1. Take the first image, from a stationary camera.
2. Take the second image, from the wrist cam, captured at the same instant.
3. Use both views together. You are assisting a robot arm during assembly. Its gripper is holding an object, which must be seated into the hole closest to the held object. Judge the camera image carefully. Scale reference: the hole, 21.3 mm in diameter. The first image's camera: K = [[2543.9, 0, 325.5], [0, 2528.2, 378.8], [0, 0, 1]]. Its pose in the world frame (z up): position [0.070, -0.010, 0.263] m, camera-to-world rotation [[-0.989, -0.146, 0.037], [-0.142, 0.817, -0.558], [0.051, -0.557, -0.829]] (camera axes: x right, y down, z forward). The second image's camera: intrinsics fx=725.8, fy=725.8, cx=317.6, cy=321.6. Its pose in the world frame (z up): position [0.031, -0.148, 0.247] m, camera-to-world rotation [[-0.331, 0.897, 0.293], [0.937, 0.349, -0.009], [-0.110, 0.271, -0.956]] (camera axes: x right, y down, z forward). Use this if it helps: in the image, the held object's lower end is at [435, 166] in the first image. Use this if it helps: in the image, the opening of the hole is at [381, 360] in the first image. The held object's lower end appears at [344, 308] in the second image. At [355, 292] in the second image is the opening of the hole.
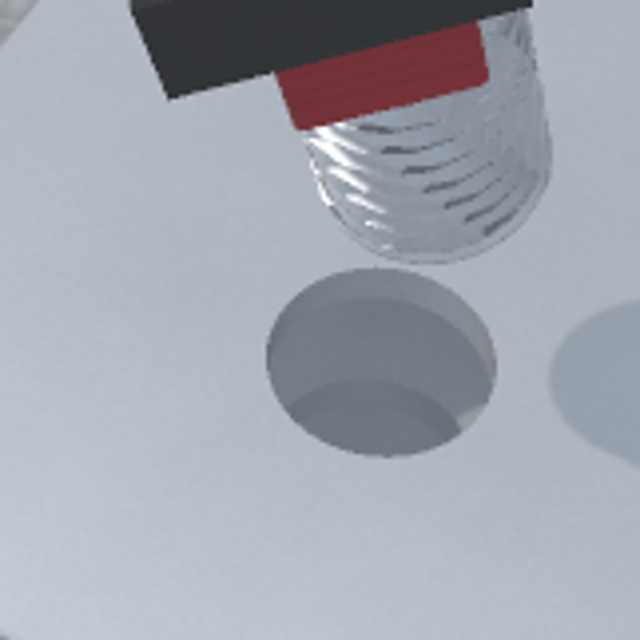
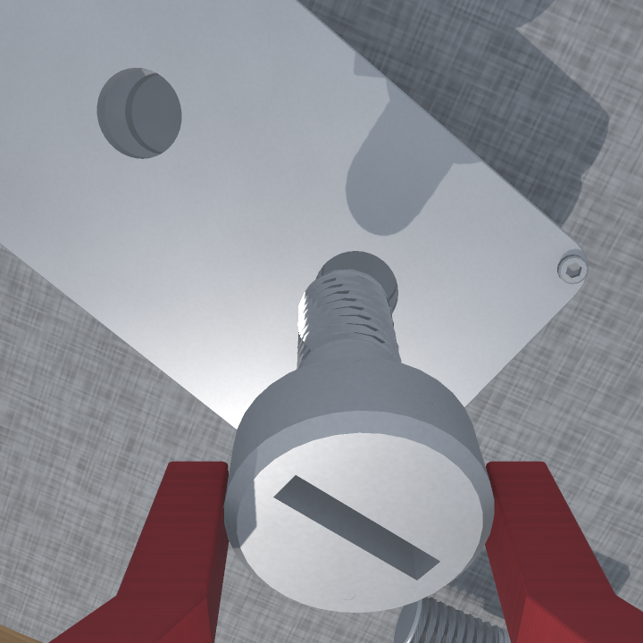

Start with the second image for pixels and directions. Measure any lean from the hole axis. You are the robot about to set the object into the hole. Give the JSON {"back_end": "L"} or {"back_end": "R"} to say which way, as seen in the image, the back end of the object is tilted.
{"back_end": "R"}

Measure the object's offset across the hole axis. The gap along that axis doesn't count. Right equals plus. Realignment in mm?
0.8 mm

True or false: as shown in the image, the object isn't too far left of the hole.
False

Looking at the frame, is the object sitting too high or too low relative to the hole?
Too high

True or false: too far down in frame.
False

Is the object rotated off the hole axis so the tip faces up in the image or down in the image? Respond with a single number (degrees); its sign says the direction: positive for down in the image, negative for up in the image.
-14

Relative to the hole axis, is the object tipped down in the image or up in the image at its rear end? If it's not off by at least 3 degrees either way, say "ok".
Down
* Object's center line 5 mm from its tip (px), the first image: [428, 136]
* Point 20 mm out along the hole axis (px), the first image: [397, 229]
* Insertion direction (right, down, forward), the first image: [-0.05, 0.56, 0.83]
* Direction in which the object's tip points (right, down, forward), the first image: [0.16, 0.42, 0.89]
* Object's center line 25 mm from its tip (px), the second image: [348, 373]
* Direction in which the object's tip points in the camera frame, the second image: [0.00, -0.49, 0.87]
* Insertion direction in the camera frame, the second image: [0.11, -0.27, 0.96]
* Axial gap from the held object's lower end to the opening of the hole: 27.1 mm
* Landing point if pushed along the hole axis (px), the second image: [352, 281]
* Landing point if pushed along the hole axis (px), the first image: [410, 348]

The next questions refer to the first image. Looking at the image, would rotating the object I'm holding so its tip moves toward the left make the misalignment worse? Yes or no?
No

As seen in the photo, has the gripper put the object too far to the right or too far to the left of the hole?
It has put it too far to the right.

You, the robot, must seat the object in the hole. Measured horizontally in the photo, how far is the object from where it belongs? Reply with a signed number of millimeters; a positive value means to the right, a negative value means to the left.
+2.5 mm
